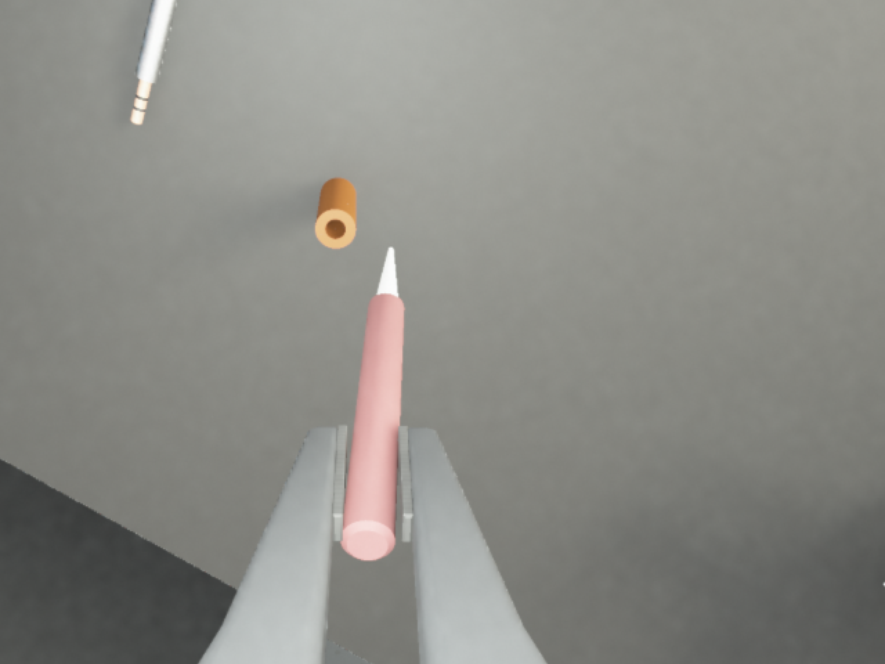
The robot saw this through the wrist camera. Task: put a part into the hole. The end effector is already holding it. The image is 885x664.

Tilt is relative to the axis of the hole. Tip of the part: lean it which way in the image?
Left

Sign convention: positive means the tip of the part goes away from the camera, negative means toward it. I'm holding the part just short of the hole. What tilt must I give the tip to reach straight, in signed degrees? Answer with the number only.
3

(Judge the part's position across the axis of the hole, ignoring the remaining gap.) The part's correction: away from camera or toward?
Away from the camera.

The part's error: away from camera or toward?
Toward the camera.

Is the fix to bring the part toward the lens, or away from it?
Away from the lens, 6.2 mm.

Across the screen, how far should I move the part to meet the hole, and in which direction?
15.1 mm to the left
